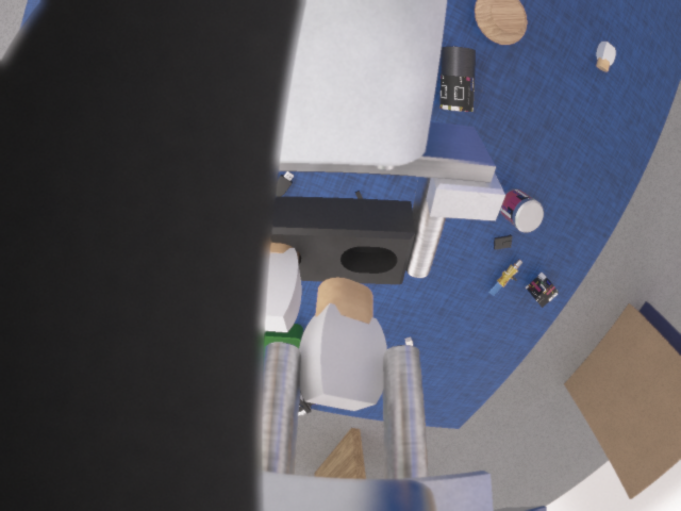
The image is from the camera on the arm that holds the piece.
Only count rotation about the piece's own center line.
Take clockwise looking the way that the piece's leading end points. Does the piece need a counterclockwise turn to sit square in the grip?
yes
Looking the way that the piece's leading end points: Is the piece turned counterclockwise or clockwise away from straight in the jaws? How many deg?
clockwise, 31°
